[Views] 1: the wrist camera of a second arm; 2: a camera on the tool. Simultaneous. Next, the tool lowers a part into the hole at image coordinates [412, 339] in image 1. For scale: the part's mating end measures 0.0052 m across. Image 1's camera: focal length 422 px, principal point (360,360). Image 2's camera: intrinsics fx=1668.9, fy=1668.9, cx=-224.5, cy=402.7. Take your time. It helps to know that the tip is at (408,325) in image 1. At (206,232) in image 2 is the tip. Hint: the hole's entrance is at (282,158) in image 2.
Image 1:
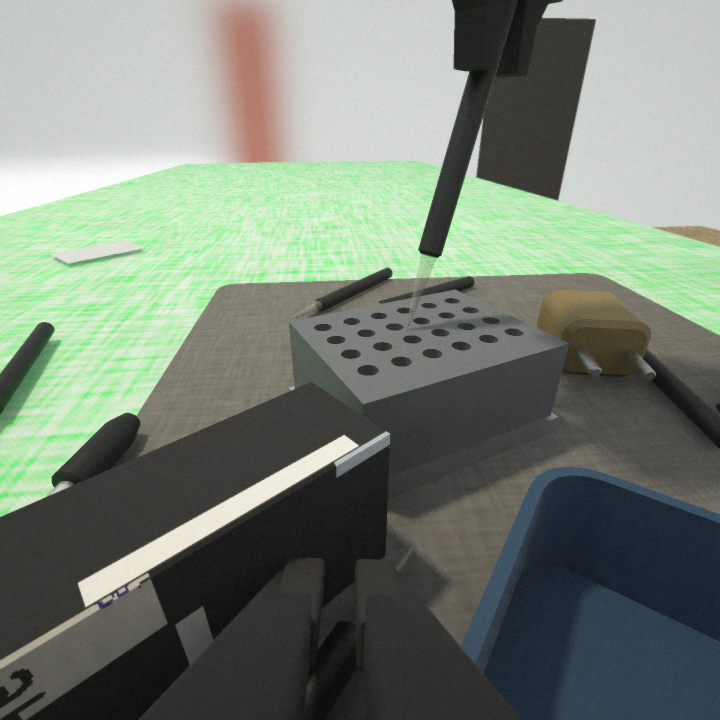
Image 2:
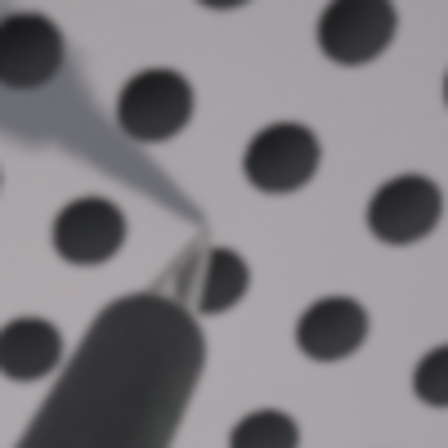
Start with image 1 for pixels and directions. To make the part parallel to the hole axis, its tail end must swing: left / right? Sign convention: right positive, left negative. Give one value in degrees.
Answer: -13
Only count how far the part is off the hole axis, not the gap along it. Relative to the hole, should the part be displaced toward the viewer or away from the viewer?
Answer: Toward the viewer
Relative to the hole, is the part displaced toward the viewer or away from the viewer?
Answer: Away from the viewer
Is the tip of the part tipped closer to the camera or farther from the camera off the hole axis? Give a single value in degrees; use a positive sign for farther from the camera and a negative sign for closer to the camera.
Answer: -18
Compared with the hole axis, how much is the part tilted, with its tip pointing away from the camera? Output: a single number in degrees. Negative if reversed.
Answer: -18
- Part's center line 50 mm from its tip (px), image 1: (453,172)
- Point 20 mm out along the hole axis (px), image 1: (416,279)
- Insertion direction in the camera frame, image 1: [0.00, 0.88, 0.48]
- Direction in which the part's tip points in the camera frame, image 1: [-0.26, 0.94, 0.21]
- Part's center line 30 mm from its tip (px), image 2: (130,378)
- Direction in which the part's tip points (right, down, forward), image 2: [0.38, -0.39, 0.84]
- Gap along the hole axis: 1.3 mm
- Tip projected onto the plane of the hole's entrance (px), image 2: (202,226)
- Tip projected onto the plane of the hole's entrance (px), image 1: (407,329)
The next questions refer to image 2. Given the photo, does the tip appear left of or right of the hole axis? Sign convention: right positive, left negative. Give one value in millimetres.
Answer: -5.5
